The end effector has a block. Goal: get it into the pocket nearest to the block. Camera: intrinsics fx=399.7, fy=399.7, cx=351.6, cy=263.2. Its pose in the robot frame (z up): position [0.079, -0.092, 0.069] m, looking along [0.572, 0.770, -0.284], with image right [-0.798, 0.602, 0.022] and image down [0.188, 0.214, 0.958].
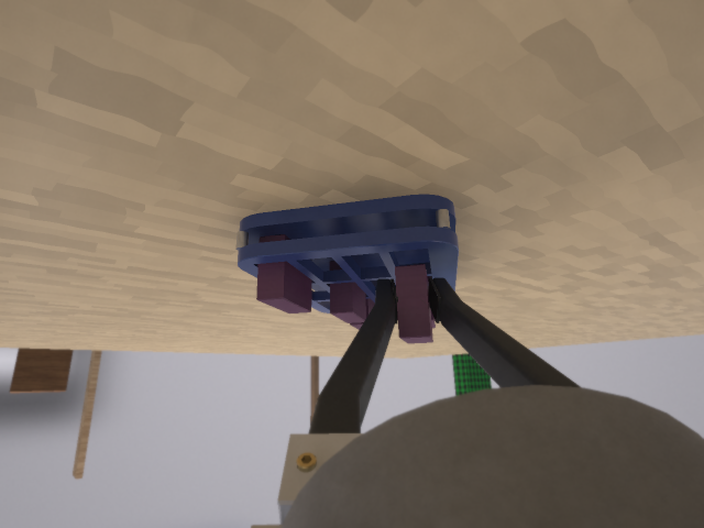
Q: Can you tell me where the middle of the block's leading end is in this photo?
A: (413, 274)

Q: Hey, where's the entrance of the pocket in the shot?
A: (412, 264)

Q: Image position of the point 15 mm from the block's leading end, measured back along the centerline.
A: (415, 308)

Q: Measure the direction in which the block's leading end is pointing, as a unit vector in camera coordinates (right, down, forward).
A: [-0.03, -0.97, 0.26]

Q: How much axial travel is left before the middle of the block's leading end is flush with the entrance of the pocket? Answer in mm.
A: 4 mm

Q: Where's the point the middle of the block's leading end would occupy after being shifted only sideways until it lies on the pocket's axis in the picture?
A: (412, 273)

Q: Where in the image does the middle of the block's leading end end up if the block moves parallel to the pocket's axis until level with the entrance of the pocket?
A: (412, 265)

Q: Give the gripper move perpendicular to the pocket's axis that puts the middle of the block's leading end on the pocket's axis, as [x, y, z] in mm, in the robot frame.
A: [-1.0, -2.0, 0.0]

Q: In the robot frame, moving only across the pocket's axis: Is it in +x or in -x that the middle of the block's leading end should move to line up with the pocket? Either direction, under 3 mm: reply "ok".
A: ok

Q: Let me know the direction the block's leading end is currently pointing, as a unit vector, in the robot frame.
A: [-0.01, -0.03, -1.00]

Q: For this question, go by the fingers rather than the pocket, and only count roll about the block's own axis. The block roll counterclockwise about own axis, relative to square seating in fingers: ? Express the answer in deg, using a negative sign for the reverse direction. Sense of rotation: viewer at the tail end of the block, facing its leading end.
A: 12

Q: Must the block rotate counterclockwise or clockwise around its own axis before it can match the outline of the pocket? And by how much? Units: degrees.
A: 0 deg

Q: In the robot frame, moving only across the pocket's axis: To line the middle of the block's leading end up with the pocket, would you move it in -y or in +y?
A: -y
